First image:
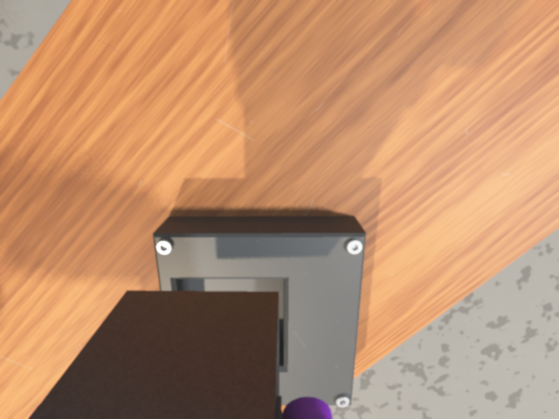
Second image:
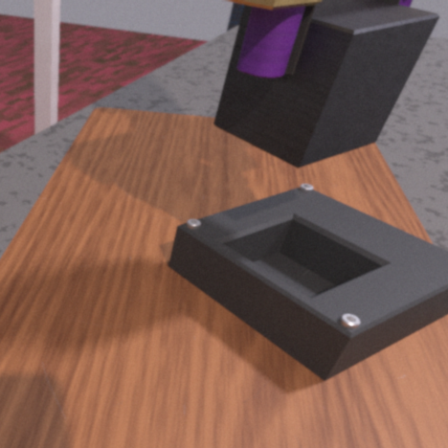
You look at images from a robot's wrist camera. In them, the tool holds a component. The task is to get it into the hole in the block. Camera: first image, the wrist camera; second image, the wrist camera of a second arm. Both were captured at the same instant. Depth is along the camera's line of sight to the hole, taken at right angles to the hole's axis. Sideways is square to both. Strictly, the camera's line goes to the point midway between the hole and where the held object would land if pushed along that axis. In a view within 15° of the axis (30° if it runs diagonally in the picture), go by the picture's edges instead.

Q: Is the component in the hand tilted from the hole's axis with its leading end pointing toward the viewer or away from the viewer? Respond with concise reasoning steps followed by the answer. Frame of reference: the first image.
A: Leading end at (209, 348)
20 mm back along its center line: (194, 400)
If it were straight, that would be at (195, 397)
The difference has a component of 3.1 px away from the viewer
At about 2.71 px/mm, that's 3.1 / 2.71 = 1.1 mm
Its back end leans asin(1.1 / 20) = 3° that way, so its leading end points toward the viewer
Answer: toward

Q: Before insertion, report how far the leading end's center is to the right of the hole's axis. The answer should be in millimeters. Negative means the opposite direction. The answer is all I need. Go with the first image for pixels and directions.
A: -7.0

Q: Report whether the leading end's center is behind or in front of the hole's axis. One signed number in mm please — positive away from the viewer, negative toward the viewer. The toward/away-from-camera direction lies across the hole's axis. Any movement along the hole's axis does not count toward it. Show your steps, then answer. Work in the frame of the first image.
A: The first image: leading end at (209, 348), hole at (232, 327)
The second image: leading end at (291, 135), hole at (301, 250)
Let g be the gap along the axis, d the offset away from the first image's camera, and s the offset to the right in the first image
s ≈ -7.0 mm
In the first image it looks 8.1 mm out along the axis: 0.61 g + 0.79 d + 0.03 s = 8.1
In the second image it looks 44.9 mm out along the axis: 0.89 g - 0.31 d + 0.34 s = 44.9
Solving: g = 44.8 mm, d = -24.0 mm
Answer: -24.0

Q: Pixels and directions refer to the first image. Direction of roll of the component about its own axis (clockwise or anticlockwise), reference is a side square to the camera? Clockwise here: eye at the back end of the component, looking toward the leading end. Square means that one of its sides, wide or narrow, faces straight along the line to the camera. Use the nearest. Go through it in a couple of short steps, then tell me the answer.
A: Across its leading end, its midline runs from (142, 348) to (276, 349)
Square to the camera, that would run from (142, 332) to (273, 365)
So it's rolled about 17° anticlockwise
Answer: anticlockwise
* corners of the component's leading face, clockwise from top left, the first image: (131, 291), (276, 292), (277, 399), (151, 397)
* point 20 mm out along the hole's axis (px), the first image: (226, 356)
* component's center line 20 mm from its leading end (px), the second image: (310, 84)
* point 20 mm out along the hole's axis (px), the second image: (318, 211)
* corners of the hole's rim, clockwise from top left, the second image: (222, 240), (293, 215), (384, 262), (310, 294)
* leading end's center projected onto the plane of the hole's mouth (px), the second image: (258, 228)
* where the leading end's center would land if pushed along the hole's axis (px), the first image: (227, 282)

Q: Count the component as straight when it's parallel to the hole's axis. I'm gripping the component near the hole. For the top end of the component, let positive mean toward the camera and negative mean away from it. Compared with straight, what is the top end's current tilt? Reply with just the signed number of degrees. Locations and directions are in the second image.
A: 3

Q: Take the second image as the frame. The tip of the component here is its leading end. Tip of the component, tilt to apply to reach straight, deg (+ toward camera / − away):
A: 3°

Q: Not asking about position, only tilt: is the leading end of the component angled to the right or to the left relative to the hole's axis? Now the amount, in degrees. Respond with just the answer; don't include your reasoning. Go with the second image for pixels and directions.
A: 2° left

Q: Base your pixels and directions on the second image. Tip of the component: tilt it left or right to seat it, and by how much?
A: Right by 2°
